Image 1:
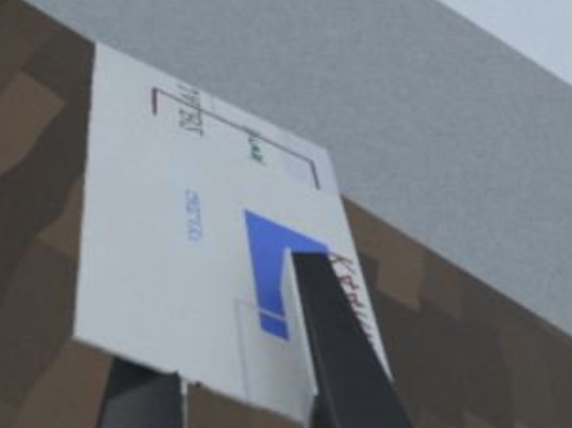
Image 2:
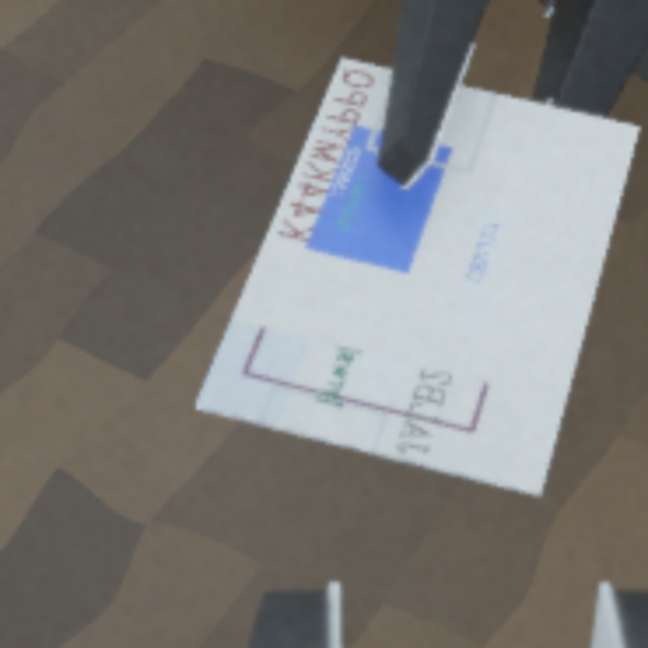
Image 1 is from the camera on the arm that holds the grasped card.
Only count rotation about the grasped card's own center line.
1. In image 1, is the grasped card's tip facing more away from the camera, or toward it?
Away
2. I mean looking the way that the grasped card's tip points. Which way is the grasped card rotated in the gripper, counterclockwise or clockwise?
Clockwise
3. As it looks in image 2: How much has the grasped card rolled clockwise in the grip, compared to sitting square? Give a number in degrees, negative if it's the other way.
-27.5
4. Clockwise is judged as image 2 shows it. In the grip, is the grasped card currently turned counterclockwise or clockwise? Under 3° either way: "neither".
Counterclockwise
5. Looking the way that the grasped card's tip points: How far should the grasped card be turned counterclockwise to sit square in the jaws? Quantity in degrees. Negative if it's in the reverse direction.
27.5
